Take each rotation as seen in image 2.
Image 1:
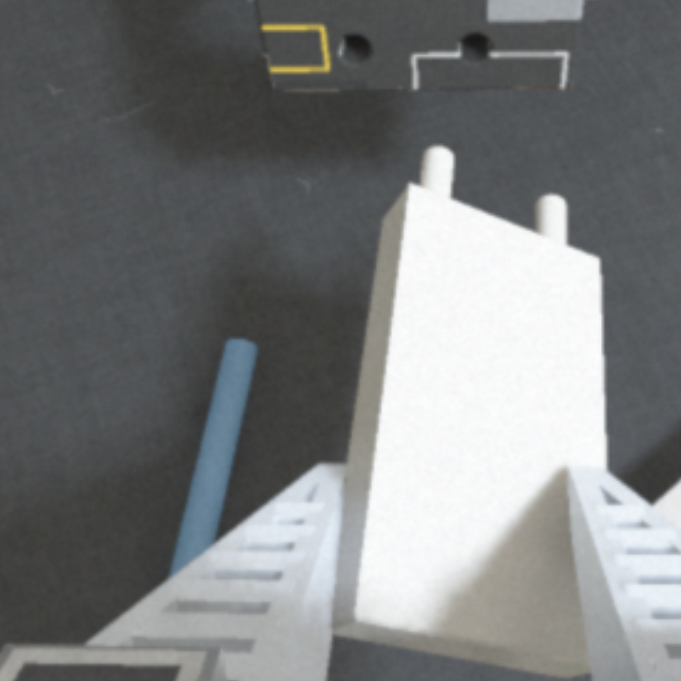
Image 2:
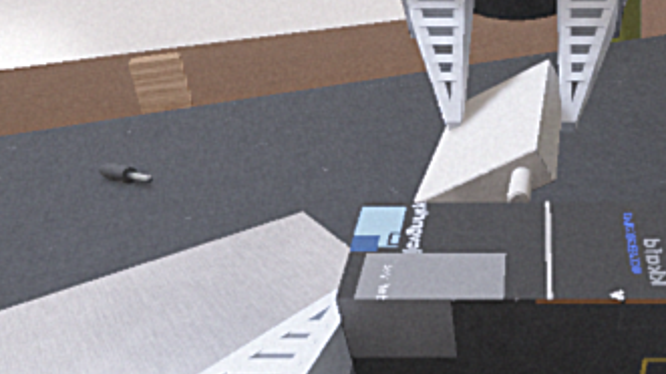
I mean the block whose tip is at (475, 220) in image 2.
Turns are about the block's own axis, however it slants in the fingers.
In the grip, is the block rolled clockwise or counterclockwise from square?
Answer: counterclockwise
